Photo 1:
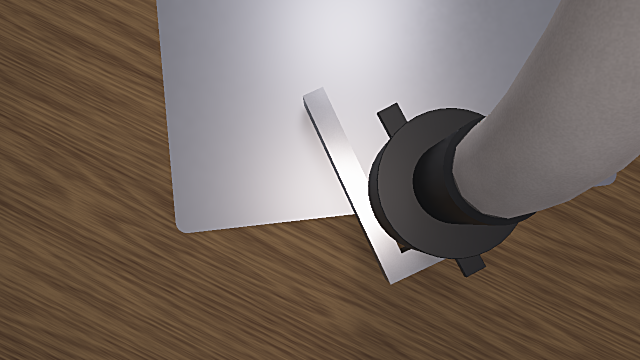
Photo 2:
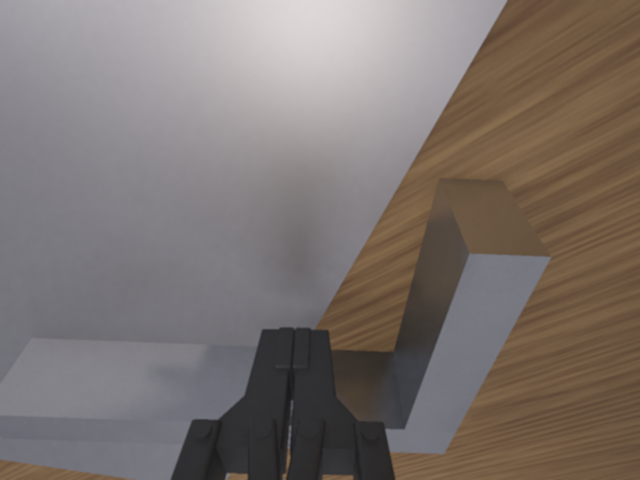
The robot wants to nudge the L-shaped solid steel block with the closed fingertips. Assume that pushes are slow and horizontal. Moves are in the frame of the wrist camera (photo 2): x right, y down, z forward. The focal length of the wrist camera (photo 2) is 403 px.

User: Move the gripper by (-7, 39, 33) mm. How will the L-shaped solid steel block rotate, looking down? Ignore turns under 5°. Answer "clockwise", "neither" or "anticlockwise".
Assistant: neither
